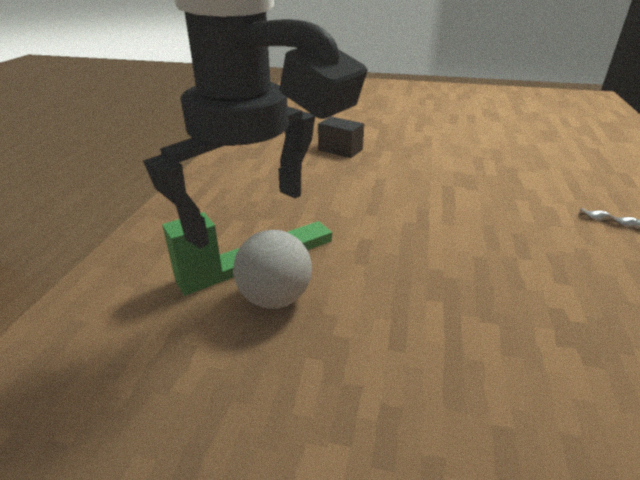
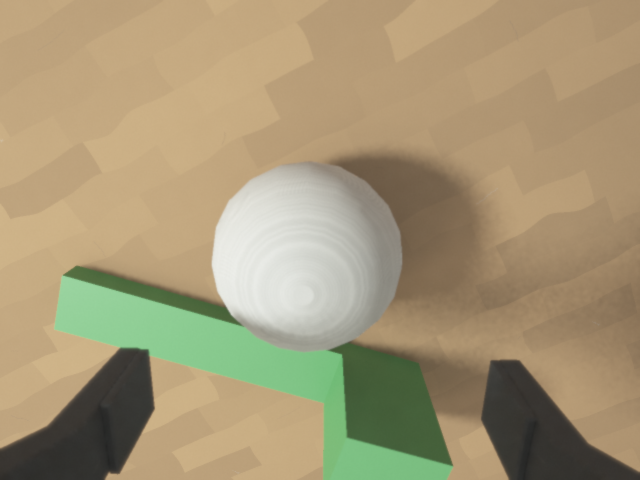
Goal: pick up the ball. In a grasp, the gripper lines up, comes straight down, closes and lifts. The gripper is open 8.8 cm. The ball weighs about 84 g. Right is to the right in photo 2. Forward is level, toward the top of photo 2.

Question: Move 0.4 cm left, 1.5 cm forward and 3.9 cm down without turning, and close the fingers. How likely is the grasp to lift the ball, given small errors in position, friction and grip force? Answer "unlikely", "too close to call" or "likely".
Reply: likely

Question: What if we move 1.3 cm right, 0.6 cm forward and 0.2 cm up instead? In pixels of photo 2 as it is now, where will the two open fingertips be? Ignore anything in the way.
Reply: (197, 362) and (539, 373)

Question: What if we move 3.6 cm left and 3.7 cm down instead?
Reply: (87, 313) and (343, 321)

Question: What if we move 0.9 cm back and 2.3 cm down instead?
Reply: (182, 361) and (457, 370)

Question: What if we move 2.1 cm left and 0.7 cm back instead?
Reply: (77, 400) and (402, 411)
